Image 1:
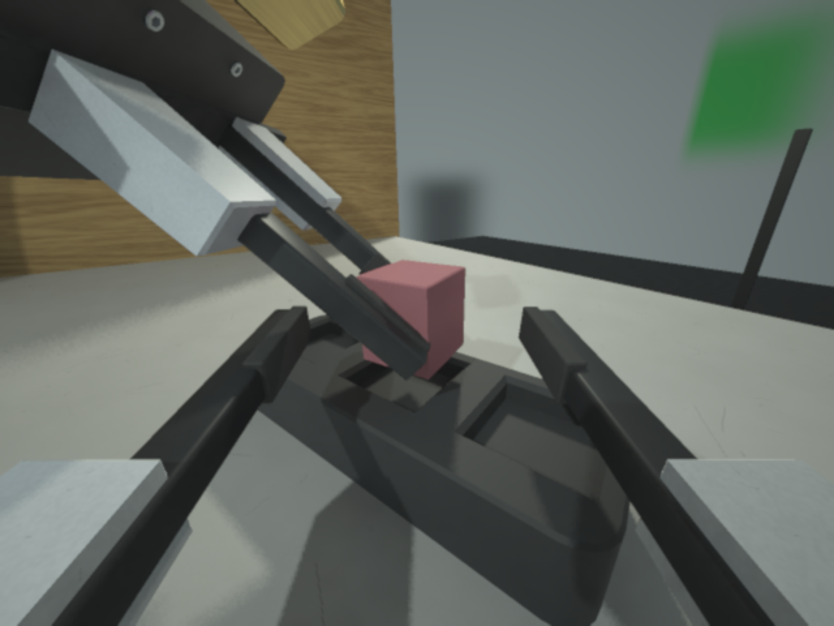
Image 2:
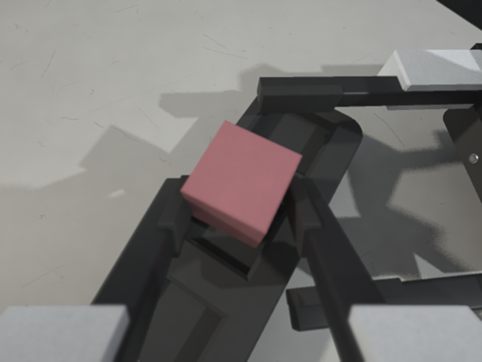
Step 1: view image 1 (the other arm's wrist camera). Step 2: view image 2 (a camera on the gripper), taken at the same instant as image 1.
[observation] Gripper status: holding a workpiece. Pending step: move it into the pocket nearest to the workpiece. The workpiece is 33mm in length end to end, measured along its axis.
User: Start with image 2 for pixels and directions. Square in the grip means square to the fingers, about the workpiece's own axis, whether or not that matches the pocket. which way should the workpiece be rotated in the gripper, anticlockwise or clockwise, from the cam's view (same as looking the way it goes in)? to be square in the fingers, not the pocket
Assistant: anticlockwise

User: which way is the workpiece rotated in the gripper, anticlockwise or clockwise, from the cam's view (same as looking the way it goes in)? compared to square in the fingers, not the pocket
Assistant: clockwise

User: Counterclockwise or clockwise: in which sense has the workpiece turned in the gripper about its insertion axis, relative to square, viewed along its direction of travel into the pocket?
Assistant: Clockwise

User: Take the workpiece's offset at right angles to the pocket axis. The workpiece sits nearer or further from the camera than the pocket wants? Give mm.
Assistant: Further, 4 mm.

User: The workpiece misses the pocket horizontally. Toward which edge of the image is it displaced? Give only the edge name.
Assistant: right

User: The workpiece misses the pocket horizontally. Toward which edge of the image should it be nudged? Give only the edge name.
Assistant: left

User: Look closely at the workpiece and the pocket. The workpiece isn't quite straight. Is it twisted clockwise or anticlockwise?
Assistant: anticlockwise
